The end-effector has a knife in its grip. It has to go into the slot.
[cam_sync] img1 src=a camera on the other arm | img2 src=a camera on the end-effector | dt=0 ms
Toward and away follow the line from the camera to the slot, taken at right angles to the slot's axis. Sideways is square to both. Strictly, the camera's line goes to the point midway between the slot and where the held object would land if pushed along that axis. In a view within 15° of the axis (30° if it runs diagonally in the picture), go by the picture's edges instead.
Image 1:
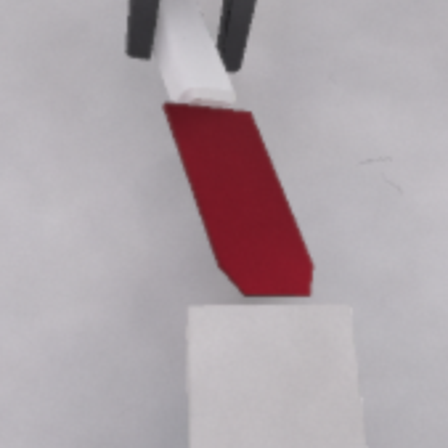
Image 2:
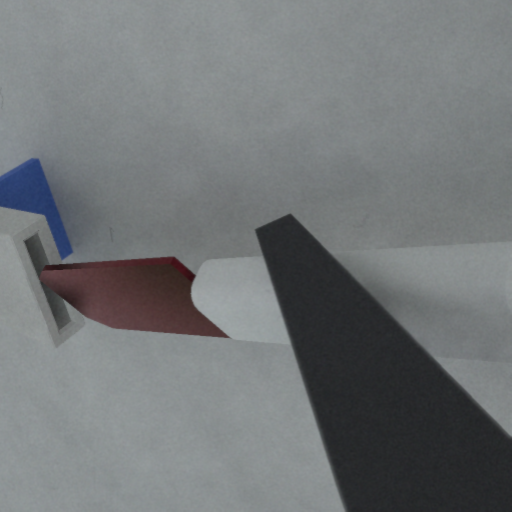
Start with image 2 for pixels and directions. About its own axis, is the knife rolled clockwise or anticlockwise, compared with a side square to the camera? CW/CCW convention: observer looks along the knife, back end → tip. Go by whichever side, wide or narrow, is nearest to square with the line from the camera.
clockwise

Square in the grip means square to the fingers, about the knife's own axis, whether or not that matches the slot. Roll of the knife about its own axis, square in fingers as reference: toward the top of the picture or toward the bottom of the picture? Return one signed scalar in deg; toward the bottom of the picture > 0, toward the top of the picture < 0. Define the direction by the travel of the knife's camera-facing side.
10.3

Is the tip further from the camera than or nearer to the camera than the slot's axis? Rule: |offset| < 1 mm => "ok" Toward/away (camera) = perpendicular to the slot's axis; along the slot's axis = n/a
further

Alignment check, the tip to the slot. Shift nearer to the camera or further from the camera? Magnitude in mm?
nearer, 1.4 mm

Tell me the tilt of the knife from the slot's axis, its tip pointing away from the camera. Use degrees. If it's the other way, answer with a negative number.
10.7

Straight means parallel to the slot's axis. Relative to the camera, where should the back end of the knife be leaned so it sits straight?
Away from the camera

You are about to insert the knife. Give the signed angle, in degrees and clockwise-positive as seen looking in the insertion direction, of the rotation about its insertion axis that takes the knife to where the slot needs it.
+23.9°

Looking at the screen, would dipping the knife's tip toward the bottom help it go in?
No
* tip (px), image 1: [278, 295]
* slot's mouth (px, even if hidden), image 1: [267, 318]
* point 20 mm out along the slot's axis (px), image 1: [261, 242]
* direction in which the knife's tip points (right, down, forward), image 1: [0.26, 0.81, -0.52]
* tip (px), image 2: [63, 297]
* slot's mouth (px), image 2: [50, 282]
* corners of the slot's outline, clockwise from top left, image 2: [25, 241], [39, 232], [73, 321], [60, 331]
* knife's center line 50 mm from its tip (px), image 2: [195, 299]
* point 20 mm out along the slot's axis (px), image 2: [100, 299]
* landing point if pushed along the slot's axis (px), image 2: [51, 293]
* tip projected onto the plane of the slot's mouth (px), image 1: [279, 316]

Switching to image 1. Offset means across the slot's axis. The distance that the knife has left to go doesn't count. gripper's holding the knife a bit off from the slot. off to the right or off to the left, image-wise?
to the right
